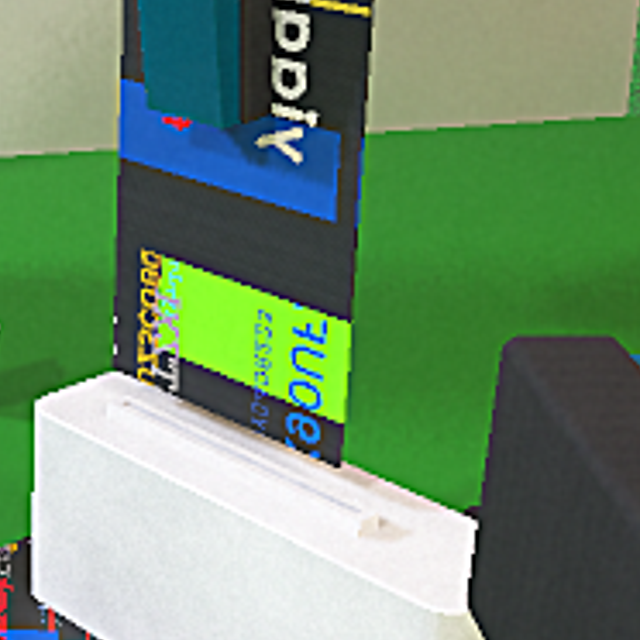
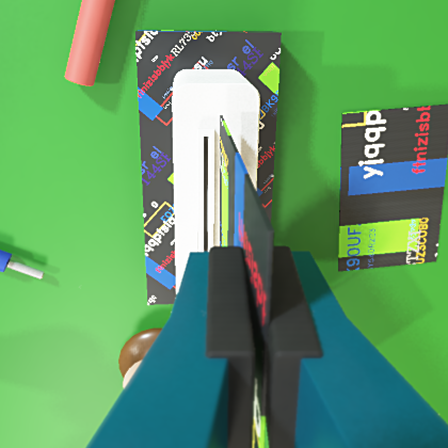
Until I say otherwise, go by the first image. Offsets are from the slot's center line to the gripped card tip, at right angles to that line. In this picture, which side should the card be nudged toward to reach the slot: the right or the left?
It should be nudged toward the right.
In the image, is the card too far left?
Yes
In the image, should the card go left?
No
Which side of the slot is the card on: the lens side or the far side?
the far side
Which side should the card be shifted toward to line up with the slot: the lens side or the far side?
the lens side
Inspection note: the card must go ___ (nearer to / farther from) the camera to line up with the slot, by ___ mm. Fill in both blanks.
Nearer to, 8.9 mm
